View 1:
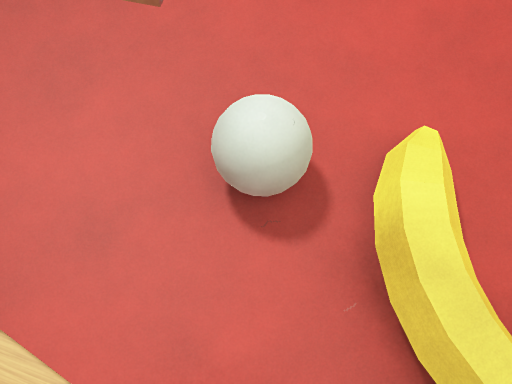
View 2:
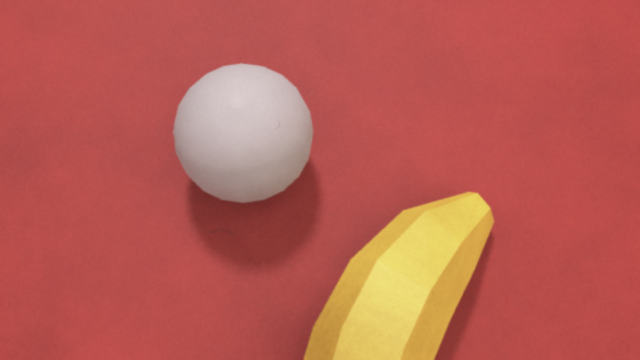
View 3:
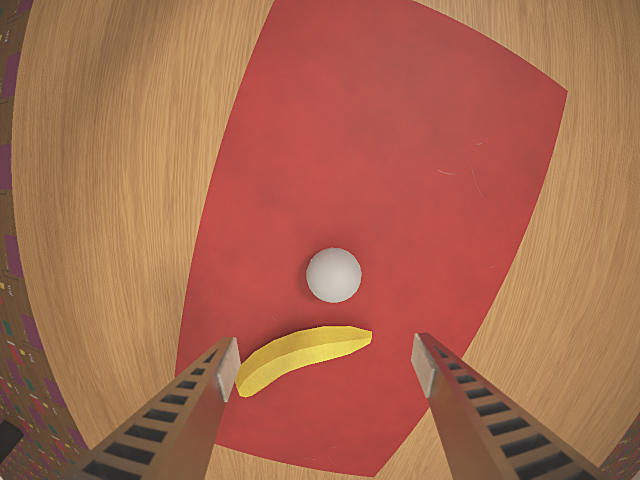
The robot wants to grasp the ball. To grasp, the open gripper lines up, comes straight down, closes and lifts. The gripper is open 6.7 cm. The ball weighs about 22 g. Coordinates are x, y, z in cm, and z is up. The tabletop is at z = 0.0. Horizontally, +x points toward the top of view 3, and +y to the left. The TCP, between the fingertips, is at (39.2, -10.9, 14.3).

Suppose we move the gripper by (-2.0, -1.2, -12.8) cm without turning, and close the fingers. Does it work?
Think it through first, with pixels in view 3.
Open fingertips: (296, 277) and (382, 274)
Their height above the table: 1.5 cm
Way in: clear.
The fingers overlap it by 2.6 cm from their tips.
Width at the pads: 4.1 cm
Once gripped, the pads press on it head-on.
Weight: about 22 g
Center of mass: (333, 275), 0.3 cm horizontally from the middle of where it's gripped
The pads can hold that.
Answer: Yes.

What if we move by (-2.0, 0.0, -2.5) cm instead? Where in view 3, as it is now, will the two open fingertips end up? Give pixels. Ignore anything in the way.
(255, 354) and (394, 352)

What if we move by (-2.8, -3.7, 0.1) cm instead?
(333, 405) and (479, 390)

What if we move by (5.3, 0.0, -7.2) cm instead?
(263, 189) and (385, 187)

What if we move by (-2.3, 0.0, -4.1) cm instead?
(261, 342) and (387, 339)
